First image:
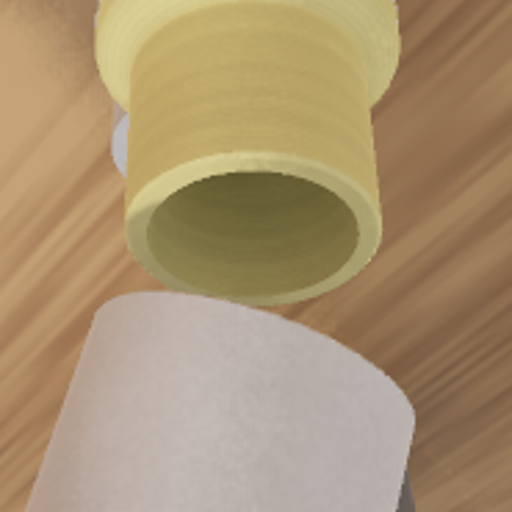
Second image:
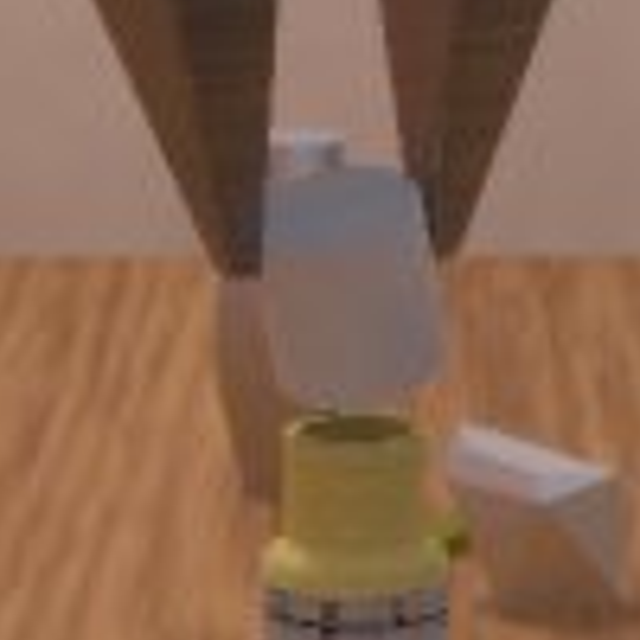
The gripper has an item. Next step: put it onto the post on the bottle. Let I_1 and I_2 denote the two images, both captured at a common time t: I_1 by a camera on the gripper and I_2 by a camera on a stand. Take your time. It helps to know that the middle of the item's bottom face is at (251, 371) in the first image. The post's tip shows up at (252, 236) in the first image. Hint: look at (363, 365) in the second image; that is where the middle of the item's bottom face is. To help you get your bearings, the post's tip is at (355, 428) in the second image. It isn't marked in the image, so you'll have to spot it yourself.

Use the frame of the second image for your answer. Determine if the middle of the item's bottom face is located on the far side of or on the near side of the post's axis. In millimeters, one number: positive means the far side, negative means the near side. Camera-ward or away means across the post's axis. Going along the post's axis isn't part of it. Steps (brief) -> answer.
The second image: leading end at (363, 365), post at (355, 428)
The first image: leading end at (251, 371), post at (252, 236)
Let g be the gap along the axis, d the offset away from the second image's camera, and s the offset to the right in the second image
s ≈ 1.3 mm
In the second image it looks 10.4 mm out along the axis: 0.97 g + 0.23 d = 10.4
In the first image it looks 11.2 mm out along the axis: 0.82 g - 0.49 d + 0.3 s = 11.2
Solving: g = 11.4 mm, d = -2.9 mm
Answer: -2.9
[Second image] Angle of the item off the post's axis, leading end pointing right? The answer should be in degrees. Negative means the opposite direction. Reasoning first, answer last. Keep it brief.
Leading end at (363, 365)
20 mm back along its center line: (341, 258)
If it were straight, that would be at (363, 243)
The difference has a component of 21.4 px left
At about 6.19 px/mm, that's 21.4 / 6.19 = 3.5 mm
Its tail end leans asin(3.5 / 20) = 10° that way, so its leading end points right
Answer: +10
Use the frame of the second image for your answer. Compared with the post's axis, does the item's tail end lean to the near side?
yes
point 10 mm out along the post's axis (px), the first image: (255, 336)
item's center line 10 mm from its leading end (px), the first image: (218, 486)
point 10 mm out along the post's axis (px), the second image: (355, 369)
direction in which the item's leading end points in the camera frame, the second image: [0.20, 0.79, 0.58]
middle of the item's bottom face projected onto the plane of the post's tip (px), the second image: (363, 433)
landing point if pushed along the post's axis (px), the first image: (248, 257)
